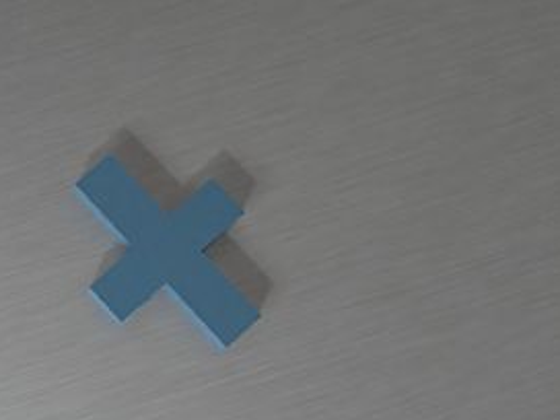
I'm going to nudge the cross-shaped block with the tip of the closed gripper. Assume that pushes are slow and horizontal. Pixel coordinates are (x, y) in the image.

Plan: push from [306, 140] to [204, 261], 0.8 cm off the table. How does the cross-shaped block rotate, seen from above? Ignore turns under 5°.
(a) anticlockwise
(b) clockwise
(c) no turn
b
